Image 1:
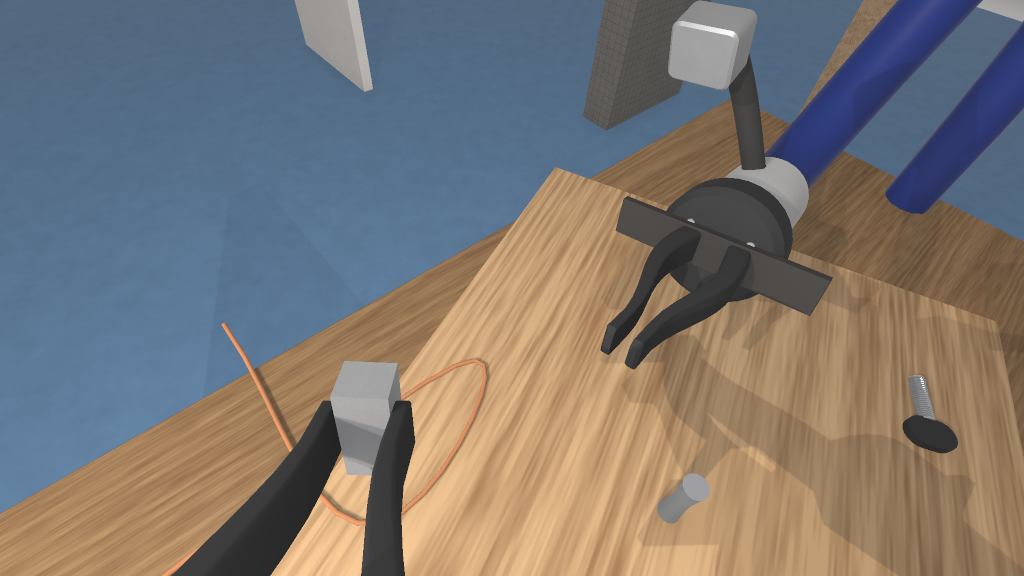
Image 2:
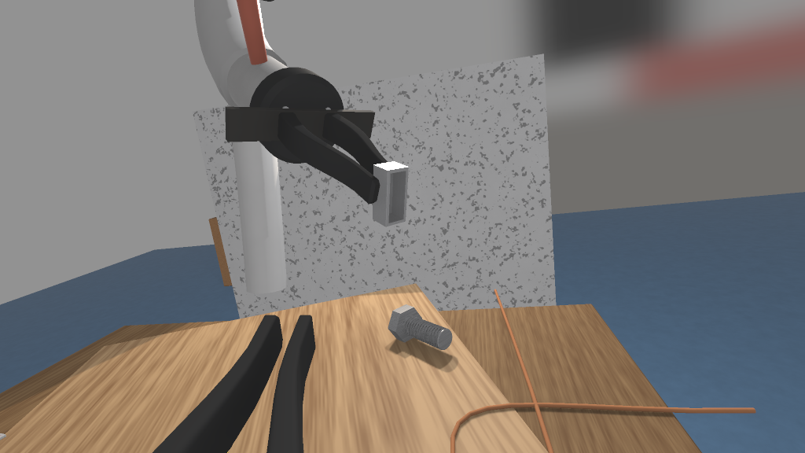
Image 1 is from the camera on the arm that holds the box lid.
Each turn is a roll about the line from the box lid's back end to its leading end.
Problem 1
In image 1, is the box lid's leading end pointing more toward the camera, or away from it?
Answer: away

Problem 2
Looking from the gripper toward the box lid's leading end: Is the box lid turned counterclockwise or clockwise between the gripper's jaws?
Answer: clockwise

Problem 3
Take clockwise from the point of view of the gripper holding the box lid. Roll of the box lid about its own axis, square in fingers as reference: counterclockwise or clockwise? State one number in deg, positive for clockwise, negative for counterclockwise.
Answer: 4
